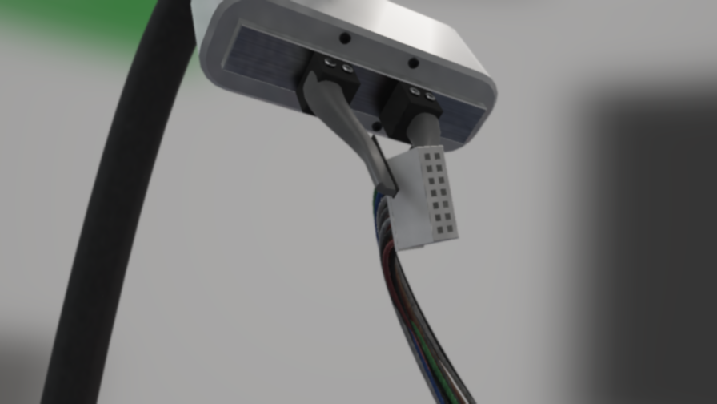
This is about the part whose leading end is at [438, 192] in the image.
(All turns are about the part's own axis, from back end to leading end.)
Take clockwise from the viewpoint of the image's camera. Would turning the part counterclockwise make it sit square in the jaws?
No
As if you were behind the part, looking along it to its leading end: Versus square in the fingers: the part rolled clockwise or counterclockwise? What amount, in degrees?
Clockwise, 17.1°
